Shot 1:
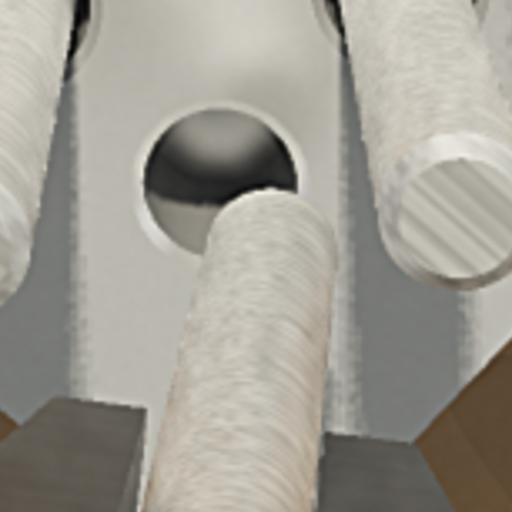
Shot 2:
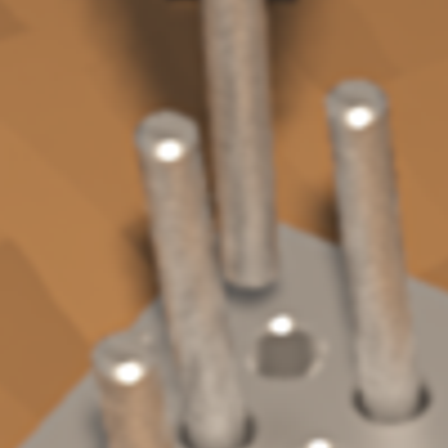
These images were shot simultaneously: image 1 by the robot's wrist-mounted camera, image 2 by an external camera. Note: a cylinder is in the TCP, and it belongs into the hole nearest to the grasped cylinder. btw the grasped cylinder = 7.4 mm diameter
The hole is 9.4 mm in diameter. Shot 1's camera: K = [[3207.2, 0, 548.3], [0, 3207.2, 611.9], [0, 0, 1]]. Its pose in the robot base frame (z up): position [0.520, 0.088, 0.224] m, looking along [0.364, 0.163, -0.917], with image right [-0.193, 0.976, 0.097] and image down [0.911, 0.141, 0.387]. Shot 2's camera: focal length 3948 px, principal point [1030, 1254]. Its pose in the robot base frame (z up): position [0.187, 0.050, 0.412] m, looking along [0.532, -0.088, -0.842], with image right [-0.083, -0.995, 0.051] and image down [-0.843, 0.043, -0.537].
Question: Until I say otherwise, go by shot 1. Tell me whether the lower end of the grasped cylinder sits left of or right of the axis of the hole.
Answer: Right
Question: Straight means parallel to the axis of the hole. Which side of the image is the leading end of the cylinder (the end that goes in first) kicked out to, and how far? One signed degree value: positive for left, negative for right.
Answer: -3.7°
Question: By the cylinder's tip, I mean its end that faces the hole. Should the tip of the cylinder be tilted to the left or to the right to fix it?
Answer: The tip should be tilted to the left.
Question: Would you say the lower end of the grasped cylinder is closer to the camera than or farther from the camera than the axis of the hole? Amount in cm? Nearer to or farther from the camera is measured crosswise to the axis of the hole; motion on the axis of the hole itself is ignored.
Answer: Closer, 0.03 cm
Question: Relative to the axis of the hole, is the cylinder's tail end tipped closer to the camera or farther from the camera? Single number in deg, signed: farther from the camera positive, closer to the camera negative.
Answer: -0.8
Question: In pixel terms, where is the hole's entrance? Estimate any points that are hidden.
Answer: [220, 187]
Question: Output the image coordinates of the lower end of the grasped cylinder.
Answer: [273, 249]
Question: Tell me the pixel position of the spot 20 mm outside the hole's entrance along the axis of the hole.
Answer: [221, 284]
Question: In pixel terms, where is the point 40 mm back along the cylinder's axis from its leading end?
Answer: [231, 491]
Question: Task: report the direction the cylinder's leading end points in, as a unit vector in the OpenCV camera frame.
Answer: [-0.03, -0.38, 0.93]
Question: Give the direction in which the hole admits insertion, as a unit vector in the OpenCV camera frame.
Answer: [-0.10, -0.39, 0.92]
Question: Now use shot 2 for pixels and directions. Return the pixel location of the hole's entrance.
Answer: [285, 350]
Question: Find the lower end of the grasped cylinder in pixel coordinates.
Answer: [250, 272]
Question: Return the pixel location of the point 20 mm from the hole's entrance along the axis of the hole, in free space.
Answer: [268, 235]
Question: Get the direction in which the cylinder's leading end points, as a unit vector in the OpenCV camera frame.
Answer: [-0.12, 0.54, 0.84]
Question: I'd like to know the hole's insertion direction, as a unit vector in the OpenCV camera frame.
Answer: [-0.05, 0.54, 0.84]
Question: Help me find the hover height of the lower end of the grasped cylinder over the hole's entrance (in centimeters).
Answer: 1.45 cm
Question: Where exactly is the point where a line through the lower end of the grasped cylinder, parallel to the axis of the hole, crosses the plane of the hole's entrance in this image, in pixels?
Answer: [263, 355]
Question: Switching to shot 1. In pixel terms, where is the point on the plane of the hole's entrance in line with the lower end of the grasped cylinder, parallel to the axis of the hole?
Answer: [268, 181]
